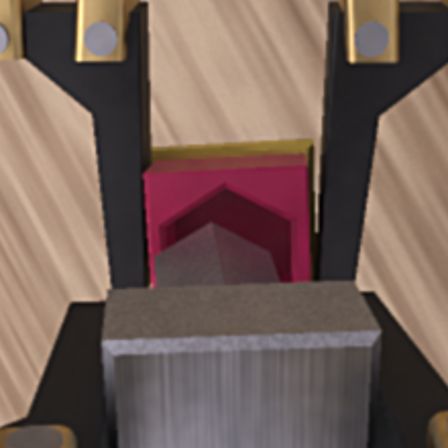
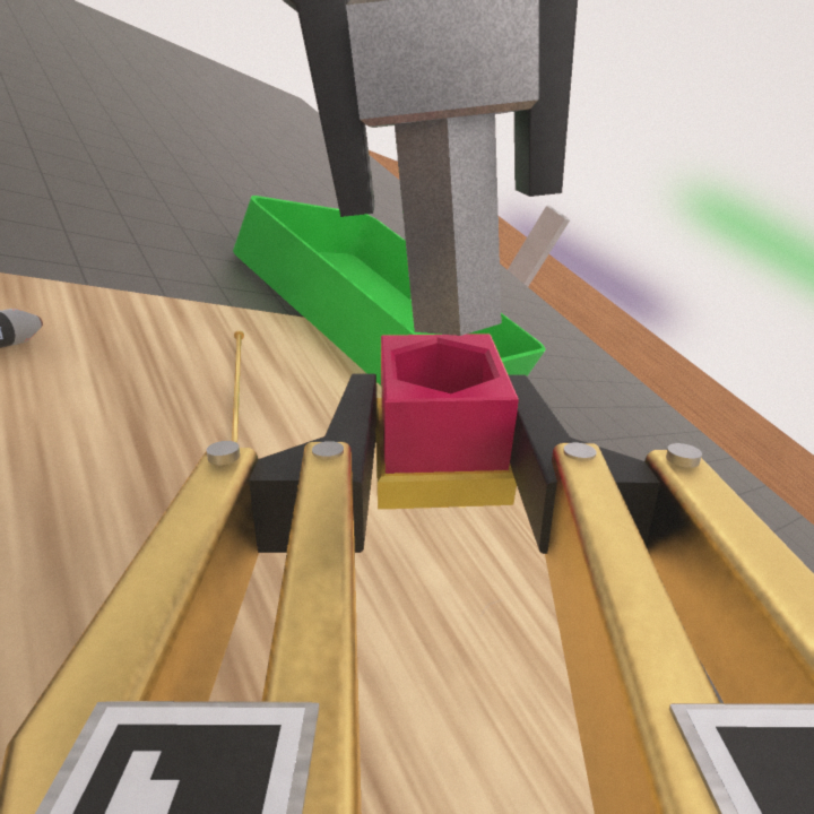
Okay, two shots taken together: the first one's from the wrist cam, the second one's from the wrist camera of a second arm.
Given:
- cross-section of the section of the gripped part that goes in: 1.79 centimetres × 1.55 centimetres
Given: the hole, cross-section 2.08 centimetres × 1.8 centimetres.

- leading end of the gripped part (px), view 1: (212, 285)
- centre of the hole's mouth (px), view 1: (229, 260)
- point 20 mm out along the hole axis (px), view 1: (222, 293)
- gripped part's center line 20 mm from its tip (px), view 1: (222, 342)
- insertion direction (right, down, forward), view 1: [0.10, -0.28, 0.95]
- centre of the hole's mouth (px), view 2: (443, 363)
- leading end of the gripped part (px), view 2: (455, 320)
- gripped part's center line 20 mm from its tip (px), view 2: (448, 207)
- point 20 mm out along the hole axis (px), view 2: (449, 259)
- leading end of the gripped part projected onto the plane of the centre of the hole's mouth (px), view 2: (452, 358)
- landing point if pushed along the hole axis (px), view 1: (215, 272)

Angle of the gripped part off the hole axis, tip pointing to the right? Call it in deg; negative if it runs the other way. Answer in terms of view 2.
7

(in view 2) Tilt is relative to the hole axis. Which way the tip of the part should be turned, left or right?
It should be turned to the left.

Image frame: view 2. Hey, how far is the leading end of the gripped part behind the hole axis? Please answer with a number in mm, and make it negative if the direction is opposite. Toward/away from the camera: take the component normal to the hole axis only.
1.9

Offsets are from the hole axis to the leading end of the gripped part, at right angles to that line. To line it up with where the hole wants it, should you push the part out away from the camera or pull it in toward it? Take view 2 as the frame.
Pull in

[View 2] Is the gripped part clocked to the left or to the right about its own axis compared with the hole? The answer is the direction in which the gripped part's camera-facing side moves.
left

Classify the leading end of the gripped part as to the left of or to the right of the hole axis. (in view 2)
right

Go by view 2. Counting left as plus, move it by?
1.7 mm

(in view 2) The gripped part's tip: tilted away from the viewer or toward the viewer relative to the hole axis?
toward

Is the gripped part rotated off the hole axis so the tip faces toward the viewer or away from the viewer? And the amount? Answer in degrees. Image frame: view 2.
6° toward

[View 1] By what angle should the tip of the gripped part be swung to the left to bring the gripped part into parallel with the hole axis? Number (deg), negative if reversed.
-7
